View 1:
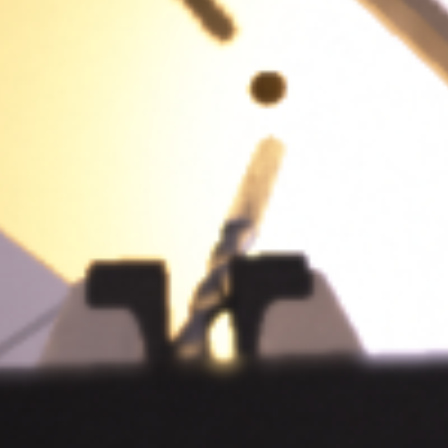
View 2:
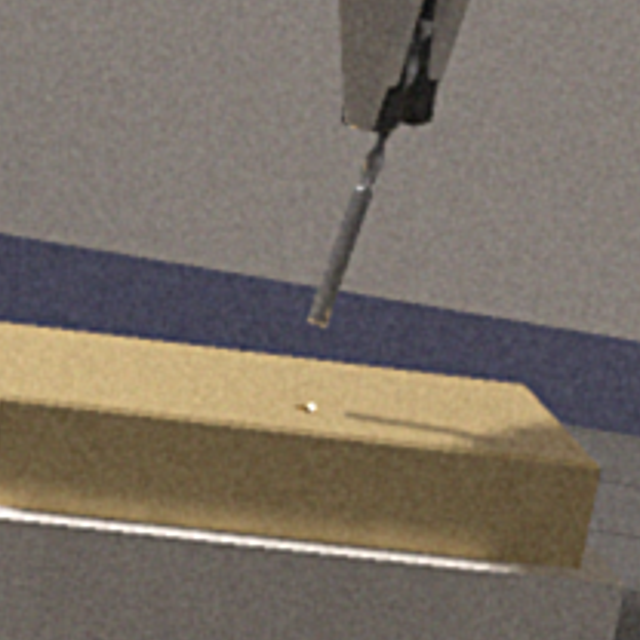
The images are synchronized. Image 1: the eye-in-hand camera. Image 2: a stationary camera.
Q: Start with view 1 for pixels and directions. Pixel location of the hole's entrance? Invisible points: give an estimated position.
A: [268, 88]

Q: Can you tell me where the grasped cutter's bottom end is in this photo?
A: [271, 150]

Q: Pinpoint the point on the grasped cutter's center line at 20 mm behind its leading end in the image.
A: [245, 216]

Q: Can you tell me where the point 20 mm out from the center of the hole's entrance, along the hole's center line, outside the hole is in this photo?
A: [272, 159]

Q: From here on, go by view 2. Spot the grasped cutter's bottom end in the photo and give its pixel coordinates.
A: [316, 322]

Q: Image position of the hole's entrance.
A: [305, 407]

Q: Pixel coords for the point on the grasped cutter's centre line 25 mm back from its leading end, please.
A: [364, 188]

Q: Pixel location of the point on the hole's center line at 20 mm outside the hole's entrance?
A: [326, 298]

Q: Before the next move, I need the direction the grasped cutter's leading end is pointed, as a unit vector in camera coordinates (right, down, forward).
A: [-0.32, 0.93, 0.17]

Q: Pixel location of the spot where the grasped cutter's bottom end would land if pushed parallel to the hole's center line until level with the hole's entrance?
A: [301, 406]

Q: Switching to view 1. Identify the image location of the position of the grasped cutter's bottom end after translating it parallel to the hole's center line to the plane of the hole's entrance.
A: [267, 97]

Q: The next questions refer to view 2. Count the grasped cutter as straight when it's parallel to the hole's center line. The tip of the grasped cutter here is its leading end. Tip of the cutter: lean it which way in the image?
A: Right

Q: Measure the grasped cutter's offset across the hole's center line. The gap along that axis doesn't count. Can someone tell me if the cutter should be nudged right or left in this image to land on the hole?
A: It should be nudged right.

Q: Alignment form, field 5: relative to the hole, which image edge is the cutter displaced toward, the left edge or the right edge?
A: Left edge

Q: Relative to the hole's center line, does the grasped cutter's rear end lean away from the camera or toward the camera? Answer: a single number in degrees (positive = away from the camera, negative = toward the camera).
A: 4
